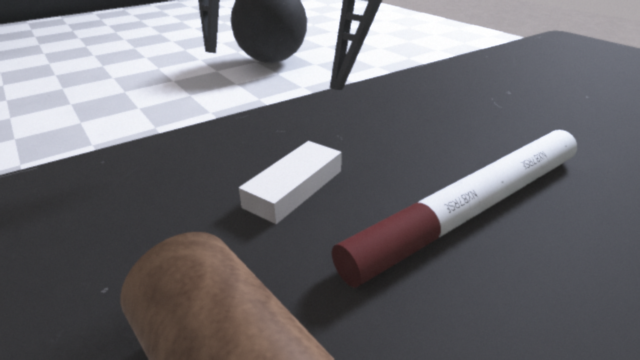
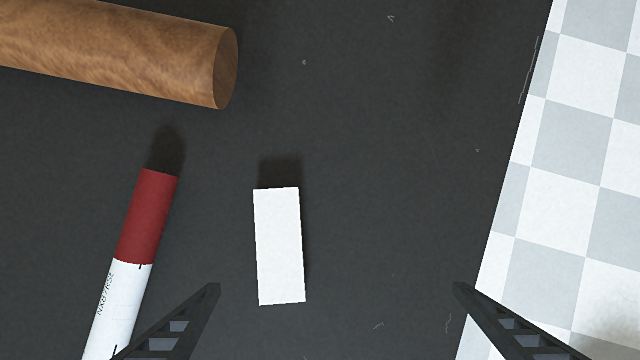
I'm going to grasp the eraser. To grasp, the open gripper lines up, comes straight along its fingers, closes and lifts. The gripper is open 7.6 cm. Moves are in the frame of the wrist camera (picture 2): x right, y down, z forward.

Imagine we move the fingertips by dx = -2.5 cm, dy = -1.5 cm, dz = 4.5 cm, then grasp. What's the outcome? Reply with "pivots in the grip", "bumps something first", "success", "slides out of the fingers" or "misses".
success

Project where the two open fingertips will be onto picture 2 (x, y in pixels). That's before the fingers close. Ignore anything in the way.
[194, 225] and [361, 225]
